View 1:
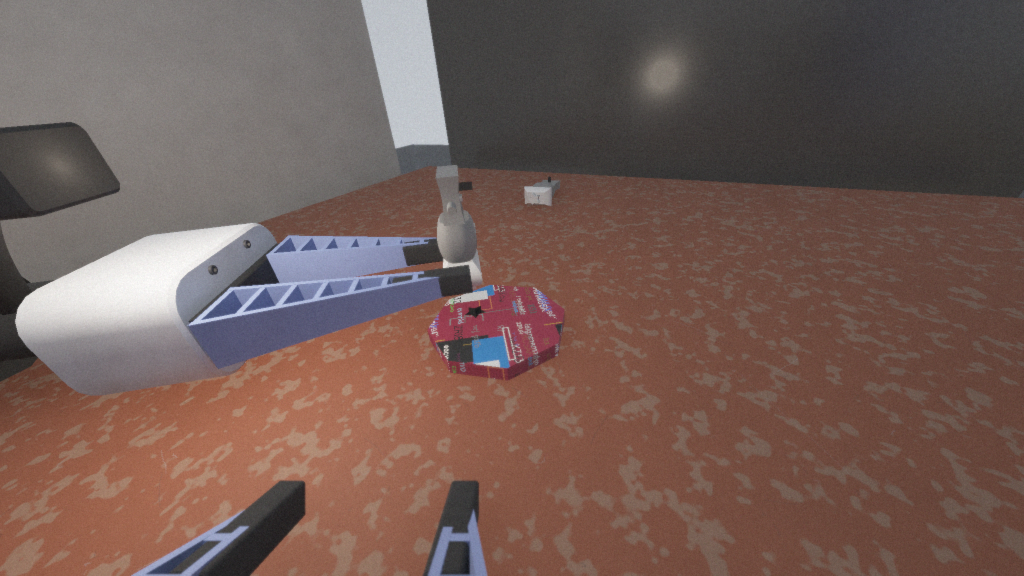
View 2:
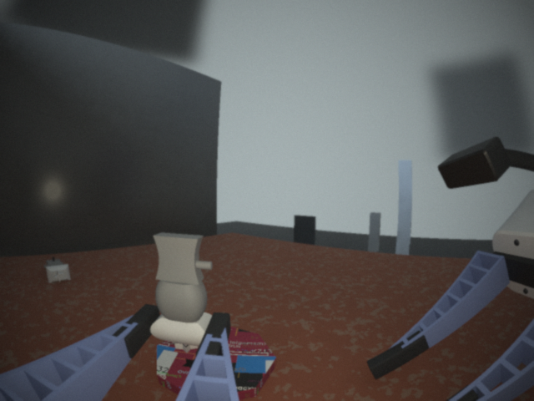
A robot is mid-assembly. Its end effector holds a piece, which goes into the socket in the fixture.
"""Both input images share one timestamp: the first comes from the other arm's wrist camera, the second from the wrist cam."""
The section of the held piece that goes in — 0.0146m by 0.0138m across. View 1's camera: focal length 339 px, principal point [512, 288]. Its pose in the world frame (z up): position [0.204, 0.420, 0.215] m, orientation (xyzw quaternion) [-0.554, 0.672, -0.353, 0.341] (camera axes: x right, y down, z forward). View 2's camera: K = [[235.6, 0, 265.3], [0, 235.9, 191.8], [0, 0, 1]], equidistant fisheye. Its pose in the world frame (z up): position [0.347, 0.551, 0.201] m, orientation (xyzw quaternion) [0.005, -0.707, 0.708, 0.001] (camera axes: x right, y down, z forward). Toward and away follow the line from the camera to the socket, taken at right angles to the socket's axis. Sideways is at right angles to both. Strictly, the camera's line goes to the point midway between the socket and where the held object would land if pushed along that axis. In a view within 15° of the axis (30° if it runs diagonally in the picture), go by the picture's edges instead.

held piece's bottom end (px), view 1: [465, 288]
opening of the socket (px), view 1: [475, 311]
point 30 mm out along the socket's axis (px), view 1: [469, 273]
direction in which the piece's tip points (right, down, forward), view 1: [0.06, 0.84, 0.53]
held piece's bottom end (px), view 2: [186, 346]
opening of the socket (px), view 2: [192, 363]
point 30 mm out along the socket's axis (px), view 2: [186, 330]
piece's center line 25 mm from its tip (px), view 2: [182, 314]
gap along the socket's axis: 19 mm
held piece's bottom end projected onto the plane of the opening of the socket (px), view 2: [190, 367]
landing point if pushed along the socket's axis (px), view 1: [468, 312]

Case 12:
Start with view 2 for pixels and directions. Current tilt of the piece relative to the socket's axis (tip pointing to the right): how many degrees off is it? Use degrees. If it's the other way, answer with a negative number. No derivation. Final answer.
-1

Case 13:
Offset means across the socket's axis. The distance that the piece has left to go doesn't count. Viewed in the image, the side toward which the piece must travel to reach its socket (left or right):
Right

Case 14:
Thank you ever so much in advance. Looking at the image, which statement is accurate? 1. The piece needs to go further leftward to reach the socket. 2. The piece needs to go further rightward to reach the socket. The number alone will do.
2

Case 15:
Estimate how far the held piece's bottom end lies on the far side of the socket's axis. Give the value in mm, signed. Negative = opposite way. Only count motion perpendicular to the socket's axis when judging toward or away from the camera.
-4

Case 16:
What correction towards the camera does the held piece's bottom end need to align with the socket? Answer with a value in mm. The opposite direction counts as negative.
-4
